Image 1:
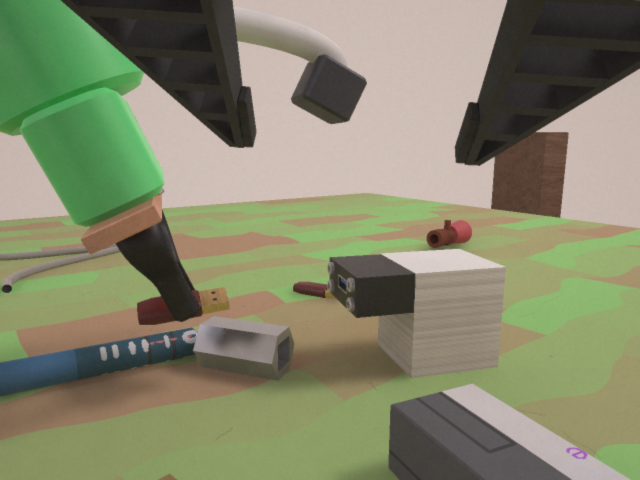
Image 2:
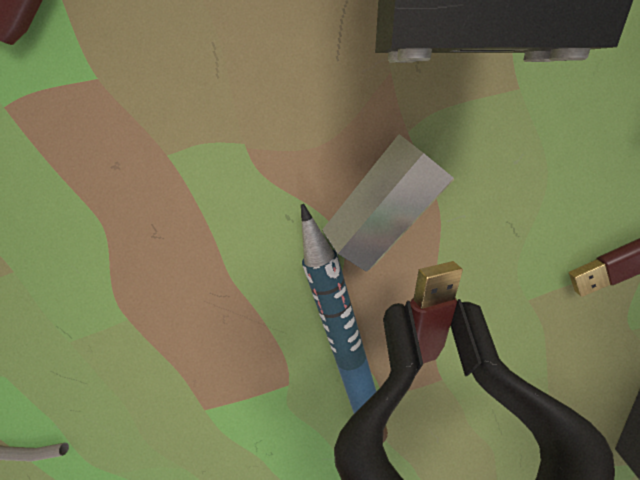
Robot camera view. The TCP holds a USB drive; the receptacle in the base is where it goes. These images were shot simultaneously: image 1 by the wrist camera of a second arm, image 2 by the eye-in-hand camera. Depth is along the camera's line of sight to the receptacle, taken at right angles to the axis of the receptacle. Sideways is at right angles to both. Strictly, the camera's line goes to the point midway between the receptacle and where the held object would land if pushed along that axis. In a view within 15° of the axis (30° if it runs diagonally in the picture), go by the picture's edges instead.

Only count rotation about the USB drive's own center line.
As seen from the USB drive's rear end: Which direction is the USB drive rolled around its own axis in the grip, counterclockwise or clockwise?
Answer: clockwise
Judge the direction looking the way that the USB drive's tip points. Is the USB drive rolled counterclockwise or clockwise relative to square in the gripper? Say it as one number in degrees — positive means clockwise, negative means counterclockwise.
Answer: 17
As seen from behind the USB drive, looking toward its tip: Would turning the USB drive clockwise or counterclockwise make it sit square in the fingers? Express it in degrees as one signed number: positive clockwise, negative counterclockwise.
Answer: -17
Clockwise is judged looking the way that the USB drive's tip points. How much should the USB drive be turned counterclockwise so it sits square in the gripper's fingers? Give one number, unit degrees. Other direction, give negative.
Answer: 17
